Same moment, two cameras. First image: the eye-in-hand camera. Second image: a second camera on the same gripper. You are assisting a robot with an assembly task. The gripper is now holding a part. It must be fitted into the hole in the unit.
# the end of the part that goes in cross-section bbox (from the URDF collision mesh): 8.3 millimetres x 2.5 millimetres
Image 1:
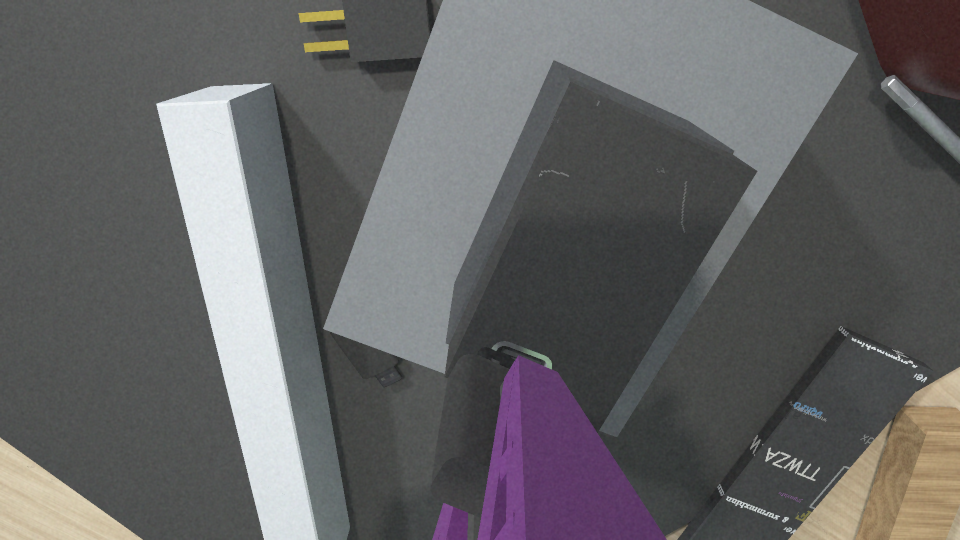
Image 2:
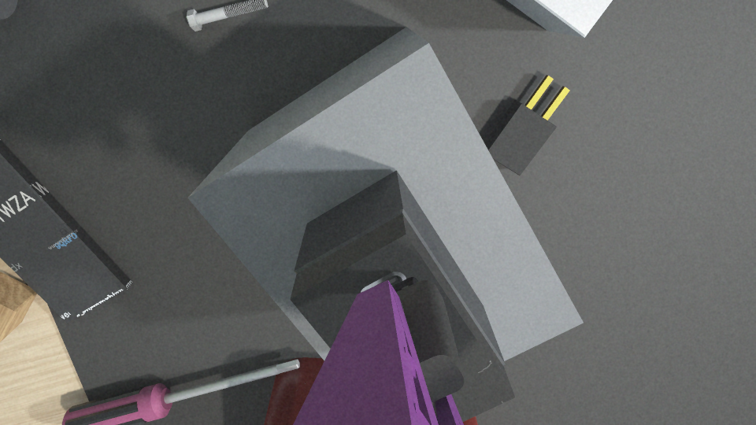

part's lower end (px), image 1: (503, 361)
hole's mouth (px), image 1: (521, 359)
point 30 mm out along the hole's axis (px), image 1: (530, 499)
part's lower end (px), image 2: (398, 288)
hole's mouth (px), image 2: (383, 288)
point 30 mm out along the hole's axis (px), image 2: (389, 398)
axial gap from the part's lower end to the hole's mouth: 3 mm
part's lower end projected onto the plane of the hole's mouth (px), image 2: (397, 281)
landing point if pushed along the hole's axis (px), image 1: (502, 351)
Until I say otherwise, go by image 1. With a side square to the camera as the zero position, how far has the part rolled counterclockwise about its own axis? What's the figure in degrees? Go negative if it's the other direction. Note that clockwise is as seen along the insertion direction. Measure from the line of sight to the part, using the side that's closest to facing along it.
-25.6
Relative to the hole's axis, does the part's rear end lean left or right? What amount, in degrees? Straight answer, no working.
left, 1.5°
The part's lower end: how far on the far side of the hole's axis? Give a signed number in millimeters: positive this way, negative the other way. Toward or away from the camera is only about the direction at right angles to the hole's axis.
-2
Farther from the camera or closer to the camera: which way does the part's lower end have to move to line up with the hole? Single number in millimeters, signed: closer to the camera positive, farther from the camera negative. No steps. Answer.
-2
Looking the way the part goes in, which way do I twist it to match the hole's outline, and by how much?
Counterclockwise, 3.5°
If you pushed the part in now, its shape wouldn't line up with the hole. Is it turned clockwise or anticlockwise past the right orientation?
It's turned clockwise past it.
